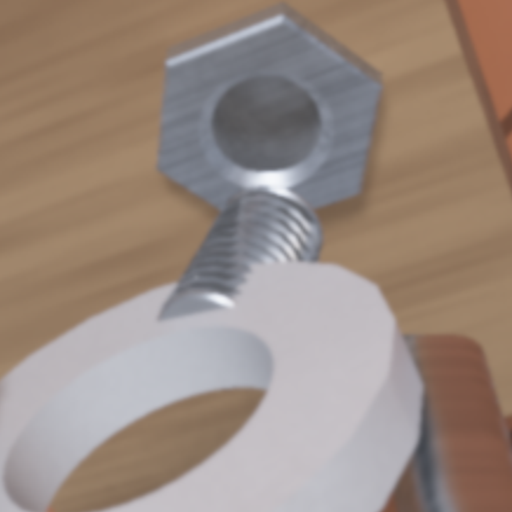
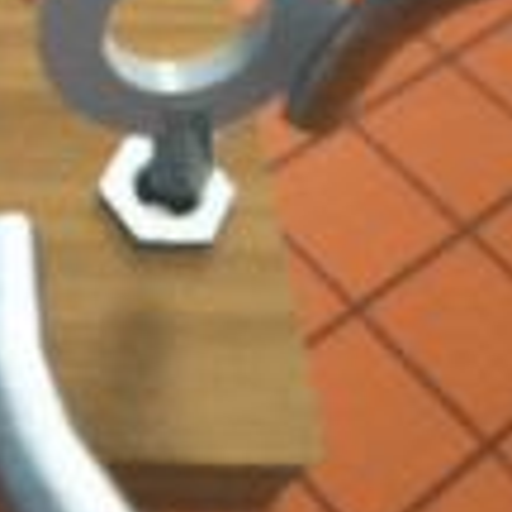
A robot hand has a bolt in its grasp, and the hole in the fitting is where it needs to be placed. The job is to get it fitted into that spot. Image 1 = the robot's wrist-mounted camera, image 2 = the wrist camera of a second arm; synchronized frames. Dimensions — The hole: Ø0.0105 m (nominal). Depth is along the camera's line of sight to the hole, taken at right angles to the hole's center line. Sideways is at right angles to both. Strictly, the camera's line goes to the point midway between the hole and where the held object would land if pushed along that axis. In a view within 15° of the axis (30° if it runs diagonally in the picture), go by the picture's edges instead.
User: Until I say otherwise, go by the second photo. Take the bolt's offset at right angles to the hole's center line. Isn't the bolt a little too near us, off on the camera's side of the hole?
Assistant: Yes
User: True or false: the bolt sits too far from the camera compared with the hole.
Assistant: False
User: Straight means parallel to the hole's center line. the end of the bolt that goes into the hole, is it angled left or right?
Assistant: right
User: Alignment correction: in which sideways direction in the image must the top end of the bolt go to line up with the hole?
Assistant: Right
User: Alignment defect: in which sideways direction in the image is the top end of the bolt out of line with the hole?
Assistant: Left
